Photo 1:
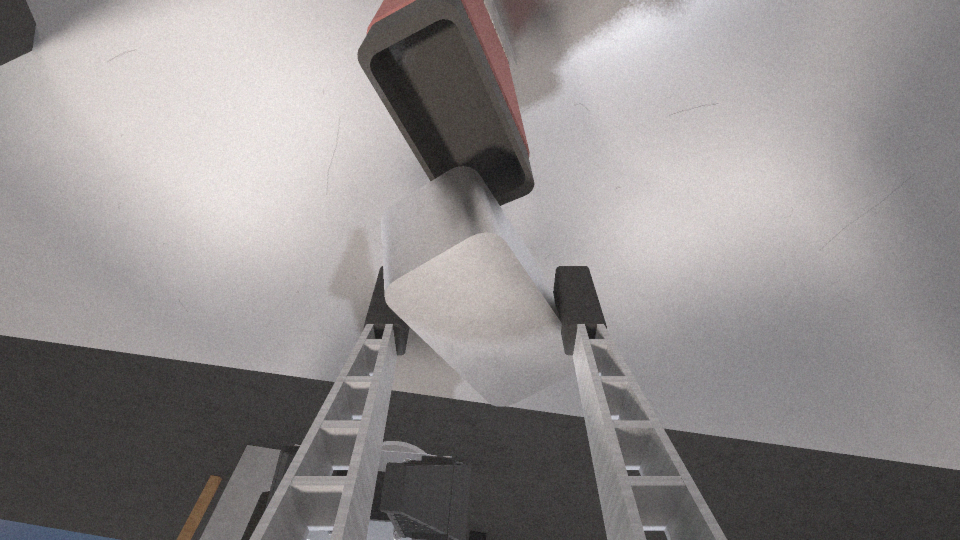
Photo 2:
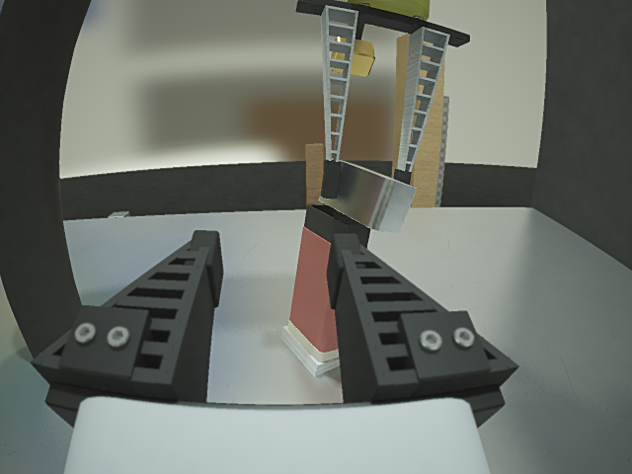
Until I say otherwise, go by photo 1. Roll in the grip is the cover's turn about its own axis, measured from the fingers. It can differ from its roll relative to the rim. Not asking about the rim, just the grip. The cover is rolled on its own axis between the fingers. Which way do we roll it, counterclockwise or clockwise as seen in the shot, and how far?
Clockwise, 29.4°
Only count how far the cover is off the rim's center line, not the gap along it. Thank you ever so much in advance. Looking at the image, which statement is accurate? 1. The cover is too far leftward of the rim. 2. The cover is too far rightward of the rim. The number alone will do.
2
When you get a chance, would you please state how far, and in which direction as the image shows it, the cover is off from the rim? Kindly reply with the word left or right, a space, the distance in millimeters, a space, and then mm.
right 5.4 mm
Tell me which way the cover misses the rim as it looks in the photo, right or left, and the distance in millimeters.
Right, 5.4 millimeters
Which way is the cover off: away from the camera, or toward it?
away
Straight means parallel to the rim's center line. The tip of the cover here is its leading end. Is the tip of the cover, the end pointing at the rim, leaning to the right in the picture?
No
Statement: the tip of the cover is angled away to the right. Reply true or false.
false
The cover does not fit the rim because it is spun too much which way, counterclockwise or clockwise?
counterclockwise
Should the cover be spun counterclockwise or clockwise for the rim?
Clockwise
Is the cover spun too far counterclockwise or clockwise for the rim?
Counterclockwise
